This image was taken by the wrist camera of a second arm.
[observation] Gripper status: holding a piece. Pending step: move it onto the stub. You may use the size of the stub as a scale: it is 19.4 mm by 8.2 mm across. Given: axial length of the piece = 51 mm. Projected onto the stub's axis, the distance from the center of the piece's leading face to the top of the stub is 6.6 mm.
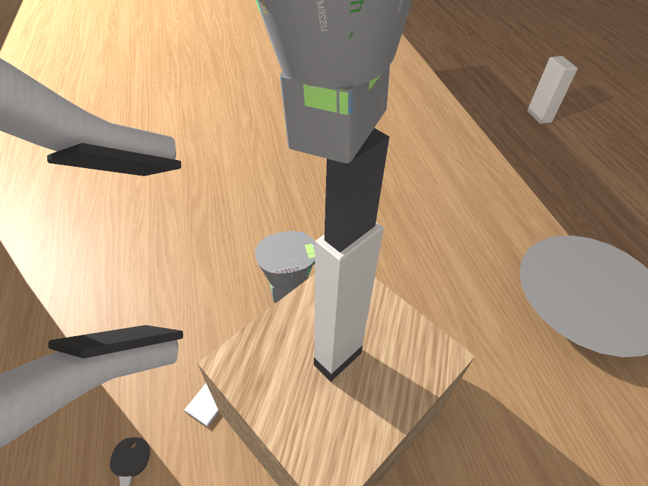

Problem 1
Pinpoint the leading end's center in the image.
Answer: [339, 127]
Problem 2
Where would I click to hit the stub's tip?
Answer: [358, 143]
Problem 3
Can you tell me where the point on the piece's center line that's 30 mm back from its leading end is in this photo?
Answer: [338, 20]
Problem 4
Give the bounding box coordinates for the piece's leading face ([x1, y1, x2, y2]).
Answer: [286, 96, 387, 165]
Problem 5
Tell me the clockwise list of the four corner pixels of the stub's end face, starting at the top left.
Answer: [326, 150], [369, 125], [389, 136], [346, 163]
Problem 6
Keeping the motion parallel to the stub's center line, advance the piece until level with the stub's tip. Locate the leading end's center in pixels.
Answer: [338, 146]
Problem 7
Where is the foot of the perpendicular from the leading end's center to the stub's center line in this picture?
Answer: [360, 125]
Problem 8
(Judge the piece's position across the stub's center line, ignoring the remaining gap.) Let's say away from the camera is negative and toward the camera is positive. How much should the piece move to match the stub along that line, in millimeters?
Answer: -2.0 mm
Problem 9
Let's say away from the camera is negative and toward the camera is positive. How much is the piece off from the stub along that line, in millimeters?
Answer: +2.0 mm
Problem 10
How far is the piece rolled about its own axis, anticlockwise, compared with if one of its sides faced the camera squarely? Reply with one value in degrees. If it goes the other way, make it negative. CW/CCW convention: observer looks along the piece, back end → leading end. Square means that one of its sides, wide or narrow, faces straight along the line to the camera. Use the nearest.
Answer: -24.2
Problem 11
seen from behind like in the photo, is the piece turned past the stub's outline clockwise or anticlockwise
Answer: anticlockwise
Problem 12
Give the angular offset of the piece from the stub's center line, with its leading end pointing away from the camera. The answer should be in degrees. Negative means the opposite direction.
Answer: -1.4
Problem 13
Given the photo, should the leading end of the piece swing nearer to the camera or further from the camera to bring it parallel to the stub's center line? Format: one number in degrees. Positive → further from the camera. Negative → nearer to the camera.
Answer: 1.4
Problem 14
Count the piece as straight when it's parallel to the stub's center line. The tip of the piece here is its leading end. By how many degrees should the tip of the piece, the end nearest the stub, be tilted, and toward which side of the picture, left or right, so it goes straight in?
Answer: 3.4° to the left
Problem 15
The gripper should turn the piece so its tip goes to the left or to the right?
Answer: So the tip goes to the left.
